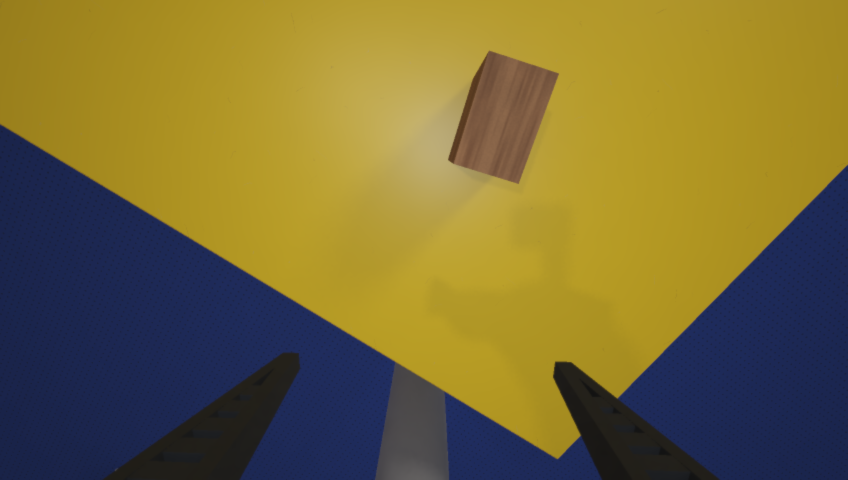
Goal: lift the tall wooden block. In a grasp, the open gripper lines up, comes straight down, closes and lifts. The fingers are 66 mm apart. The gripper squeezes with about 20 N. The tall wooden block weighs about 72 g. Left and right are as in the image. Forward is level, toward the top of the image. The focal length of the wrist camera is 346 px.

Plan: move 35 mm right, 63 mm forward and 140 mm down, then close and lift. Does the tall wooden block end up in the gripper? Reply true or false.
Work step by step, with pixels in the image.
Open fingertips: [434, 132] and [543, 135]
Their height above the table: 23 mm
Way in: clear.
The fingers overlap it by 43 mm from their tips.
Width at the pads: 37 mm
Once gripped, the pads press on it about 15° from head-on.
Weight: about 72 g
Center of mass: [492, 124], 5 mm horizontally from the middle of where it's gripped
The pads can hold that.
Answer: true

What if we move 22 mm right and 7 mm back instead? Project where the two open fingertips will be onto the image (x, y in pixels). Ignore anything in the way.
[385, 384] and [637, 392]

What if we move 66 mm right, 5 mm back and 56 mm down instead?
[506, 292] and [666, 297]

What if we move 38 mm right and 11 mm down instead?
[443, 339] and [673, 346]

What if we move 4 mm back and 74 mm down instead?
[358, 275] and [499, 279]
